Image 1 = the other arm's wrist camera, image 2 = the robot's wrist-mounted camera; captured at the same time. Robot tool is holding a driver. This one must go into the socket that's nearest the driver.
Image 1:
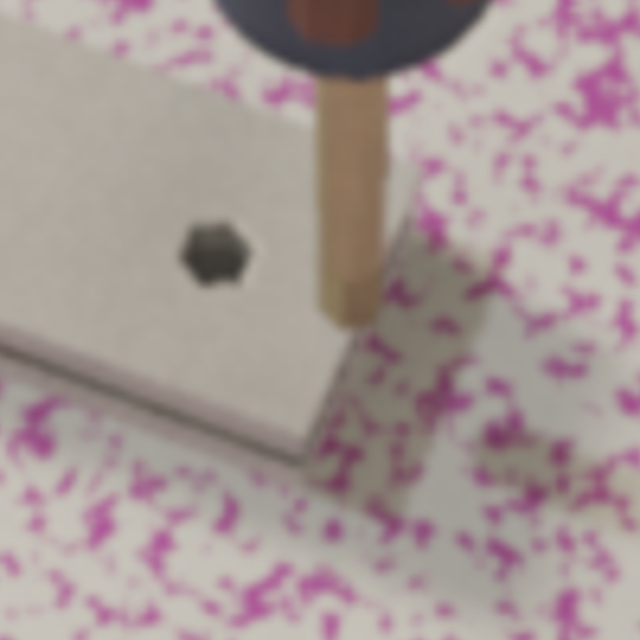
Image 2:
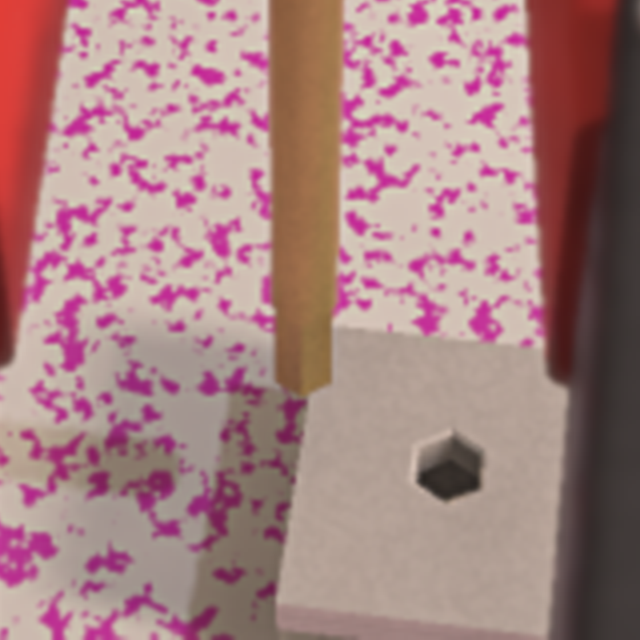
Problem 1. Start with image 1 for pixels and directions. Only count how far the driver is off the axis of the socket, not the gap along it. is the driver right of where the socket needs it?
yes

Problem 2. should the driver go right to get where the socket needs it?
no

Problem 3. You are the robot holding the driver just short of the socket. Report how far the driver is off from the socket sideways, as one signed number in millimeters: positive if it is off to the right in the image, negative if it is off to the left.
+11 mm

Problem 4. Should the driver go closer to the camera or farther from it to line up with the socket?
Farther

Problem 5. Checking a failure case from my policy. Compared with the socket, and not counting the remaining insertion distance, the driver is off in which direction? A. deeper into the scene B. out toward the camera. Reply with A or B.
B

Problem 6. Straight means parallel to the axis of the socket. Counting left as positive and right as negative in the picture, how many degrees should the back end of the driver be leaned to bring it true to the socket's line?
-2°

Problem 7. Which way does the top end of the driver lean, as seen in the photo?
Left

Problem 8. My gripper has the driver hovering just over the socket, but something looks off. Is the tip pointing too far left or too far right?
Too far right.

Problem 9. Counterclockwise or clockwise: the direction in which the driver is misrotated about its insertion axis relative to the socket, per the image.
counterclockwise
